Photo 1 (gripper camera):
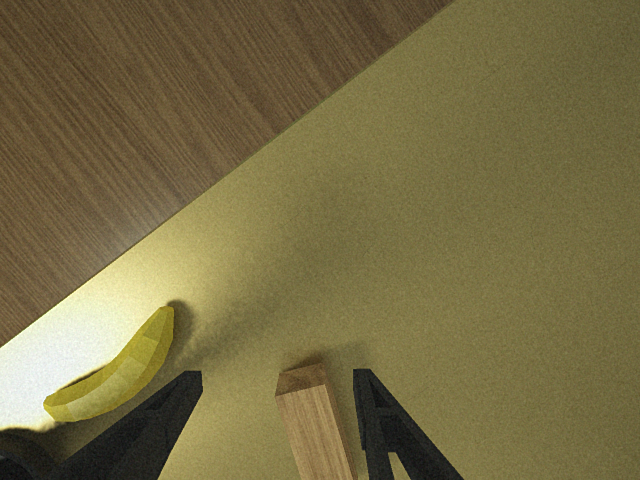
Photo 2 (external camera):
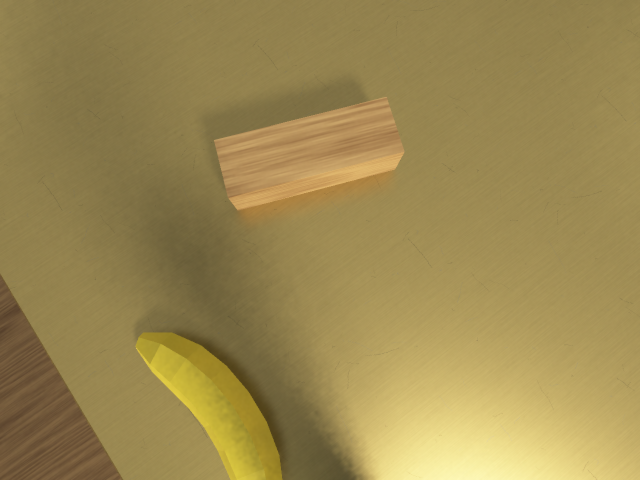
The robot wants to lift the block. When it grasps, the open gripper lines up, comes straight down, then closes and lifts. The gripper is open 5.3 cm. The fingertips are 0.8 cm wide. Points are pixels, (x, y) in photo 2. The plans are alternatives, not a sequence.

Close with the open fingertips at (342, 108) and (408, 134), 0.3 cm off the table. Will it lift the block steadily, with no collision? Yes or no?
No

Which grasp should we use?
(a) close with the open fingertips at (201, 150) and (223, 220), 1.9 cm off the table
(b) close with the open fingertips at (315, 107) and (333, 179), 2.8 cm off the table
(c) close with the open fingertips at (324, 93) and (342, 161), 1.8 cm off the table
(b)

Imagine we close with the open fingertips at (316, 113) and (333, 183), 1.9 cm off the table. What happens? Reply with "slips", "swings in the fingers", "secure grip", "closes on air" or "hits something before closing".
secure grip

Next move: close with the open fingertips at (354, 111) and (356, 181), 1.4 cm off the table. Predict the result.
It's held firmly, and lifts cleanly.

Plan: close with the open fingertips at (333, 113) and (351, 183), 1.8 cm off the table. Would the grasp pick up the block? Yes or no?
Yes

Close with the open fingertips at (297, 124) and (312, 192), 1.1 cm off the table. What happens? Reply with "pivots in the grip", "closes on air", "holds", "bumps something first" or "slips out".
holds

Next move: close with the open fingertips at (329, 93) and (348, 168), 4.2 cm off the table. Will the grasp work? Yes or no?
No

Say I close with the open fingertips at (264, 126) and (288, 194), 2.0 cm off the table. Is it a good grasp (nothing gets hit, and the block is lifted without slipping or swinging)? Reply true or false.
true
